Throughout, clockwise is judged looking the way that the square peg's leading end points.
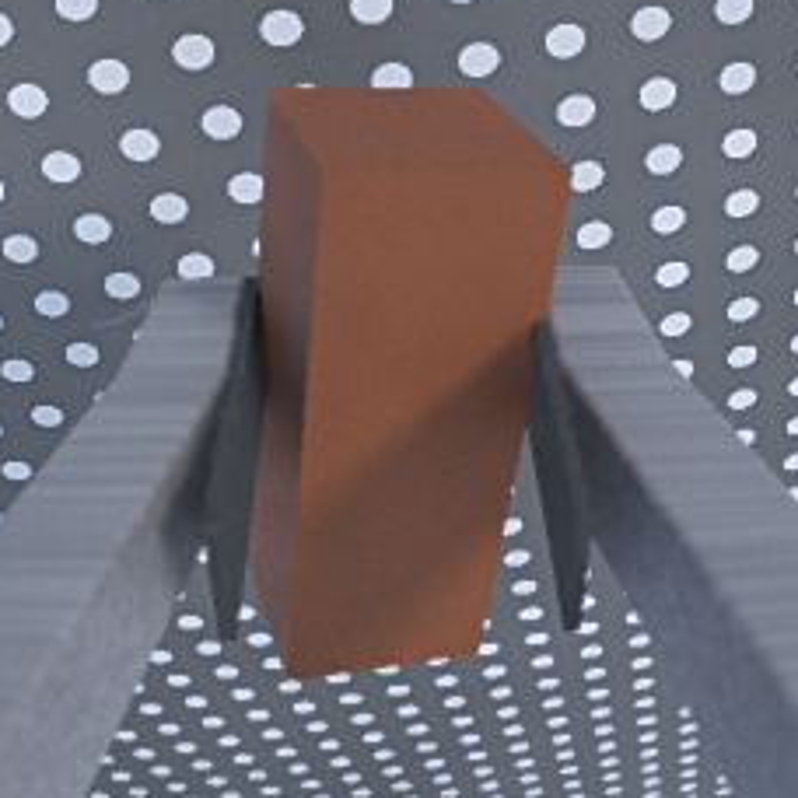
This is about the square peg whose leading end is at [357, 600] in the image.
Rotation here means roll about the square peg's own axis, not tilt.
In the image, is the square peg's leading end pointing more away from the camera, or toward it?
Away
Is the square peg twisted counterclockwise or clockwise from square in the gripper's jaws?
Counterclockwise
